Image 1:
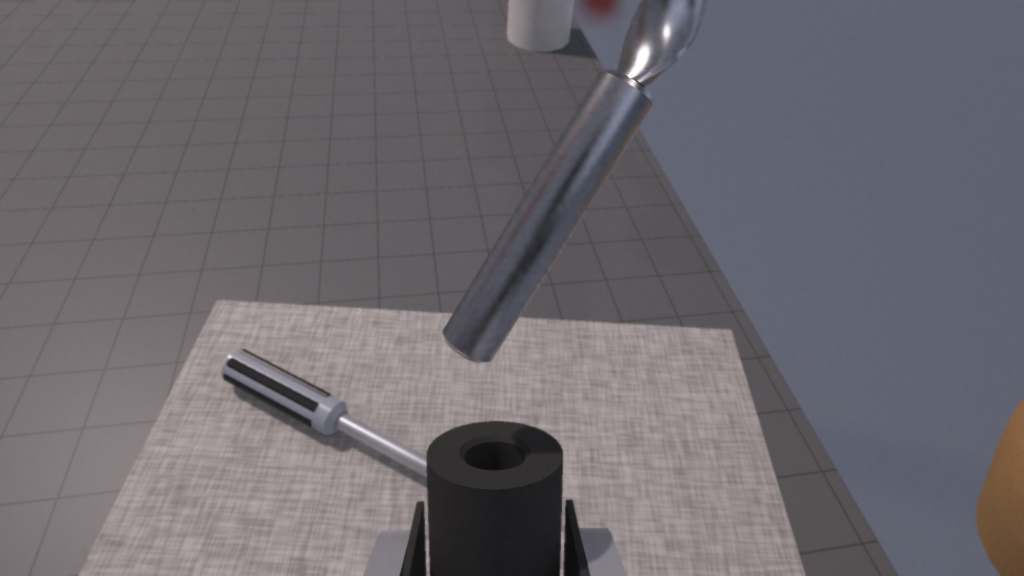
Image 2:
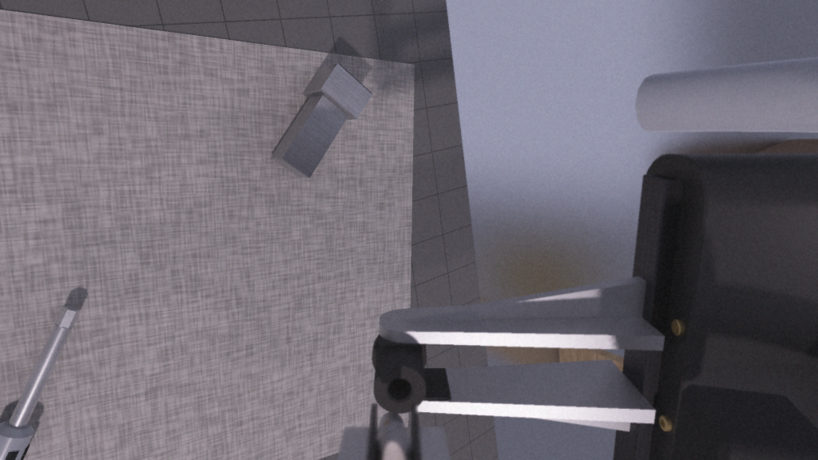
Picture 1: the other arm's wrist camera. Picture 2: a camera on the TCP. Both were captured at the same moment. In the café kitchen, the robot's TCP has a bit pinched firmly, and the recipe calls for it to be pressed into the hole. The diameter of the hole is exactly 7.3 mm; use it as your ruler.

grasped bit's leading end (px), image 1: (465,349)
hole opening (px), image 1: (494,451)
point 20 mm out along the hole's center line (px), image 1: (494,287)
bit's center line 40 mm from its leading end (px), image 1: (656,39)
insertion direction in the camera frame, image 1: [0.00, 0.97, 0.23]
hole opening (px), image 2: (399,390)
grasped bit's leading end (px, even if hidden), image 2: (391,424)
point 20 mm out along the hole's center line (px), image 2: (400,431)
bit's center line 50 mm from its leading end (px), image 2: (393,445)
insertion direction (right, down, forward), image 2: [-0.02, -0.22, 0.98]
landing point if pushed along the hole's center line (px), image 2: (391,400)
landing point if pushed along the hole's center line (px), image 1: (466,441)
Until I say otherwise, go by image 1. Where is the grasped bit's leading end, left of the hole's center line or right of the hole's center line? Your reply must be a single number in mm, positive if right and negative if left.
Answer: -3
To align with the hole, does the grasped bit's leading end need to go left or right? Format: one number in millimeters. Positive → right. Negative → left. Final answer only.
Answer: 3
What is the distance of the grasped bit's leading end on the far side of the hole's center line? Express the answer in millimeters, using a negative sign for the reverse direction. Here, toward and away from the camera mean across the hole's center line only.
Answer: 3
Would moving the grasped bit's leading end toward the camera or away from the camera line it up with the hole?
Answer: toward
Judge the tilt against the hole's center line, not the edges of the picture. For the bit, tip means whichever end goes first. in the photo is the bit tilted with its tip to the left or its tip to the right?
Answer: left
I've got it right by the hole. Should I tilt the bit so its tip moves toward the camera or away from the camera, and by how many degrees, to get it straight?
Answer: Tip toward the camera, 2.2°
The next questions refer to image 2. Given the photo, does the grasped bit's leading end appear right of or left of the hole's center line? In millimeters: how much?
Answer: left, 2 mm
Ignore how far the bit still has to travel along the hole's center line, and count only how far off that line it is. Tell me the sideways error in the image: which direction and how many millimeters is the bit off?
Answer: Left, 2 mm
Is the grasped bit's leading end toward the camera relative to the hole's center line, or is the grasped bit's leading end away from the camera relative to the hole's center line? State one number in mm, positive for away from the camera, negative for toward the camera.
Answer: 4
